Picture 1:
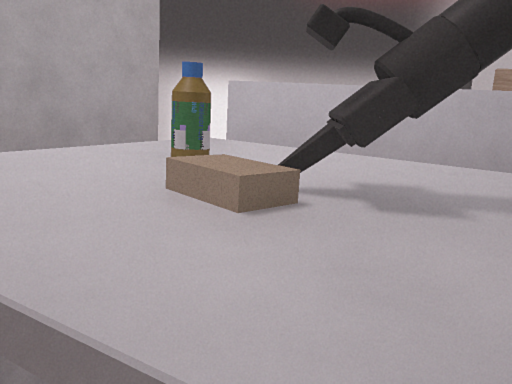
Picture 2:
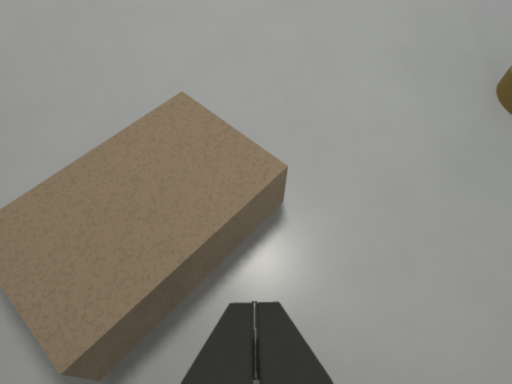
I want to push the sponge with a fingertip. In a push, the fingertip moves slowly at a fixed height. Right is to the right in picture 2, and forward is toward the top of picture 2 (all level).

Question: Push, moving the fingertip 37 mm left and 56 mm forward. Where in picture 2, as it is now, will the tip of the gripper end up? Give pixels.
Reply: [174, 192]

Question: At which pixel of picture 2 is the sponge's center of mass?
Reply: [146, 215]

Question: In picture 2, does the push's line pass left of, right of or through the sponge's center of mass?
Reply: Right of it

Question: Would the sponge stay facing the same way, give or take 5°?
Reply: No
